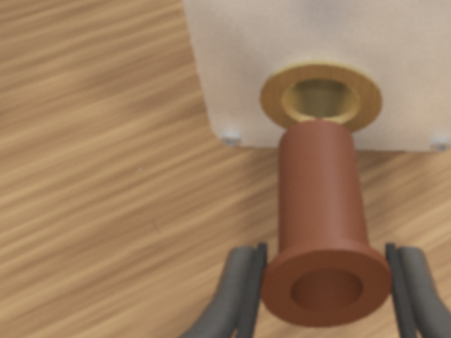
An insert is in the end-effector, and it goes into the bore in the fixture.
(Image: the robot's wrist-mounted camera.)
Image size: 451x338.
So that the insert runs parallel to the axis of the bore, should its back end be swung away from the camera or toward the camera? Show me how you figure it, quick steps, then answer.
If it were straight, the insert would be seen about 59° from end-on
It's seen about 47° from end-on
Its back end leans 59 - 47 = 12° toward the camera, so its tip points away from the camera
Answer: Away
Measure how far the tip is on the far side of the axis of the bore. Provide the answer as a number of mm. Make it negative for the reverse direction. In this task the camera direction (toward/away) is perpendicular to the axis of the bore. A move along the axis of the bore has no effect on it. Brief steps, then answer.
Tip at (316, 147), bore at (321, 103)
Gap along the axis ≈ 19.0 mm
Pushed straight in, it lands at (319, 79)
Its miss has a component of 24.0 px toward the camera
Scale that way ≈ 2.36 px/mm
Offset = 24.0 / 2.36 = 10.2 mm
Answer: -10.2
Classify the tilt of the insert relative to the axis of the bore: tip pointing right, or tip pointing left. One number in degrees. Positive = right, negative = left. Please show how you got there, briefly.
Tip at (316, 147)
30 mm back along its center line: (325, 271)
If it were straight, that would be at (309, 289)
The difference has a component of 15.0 px right
At about 5.39 px/mm, that's 15.0 / 5.39 = 2.8 mm
Its back end leans asin(2.8 / 30) = 5° that way, so its tip points left
Answer: -5
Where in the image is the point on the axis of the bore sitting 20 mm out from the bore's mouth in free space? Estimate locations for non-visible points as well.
(317, 174)
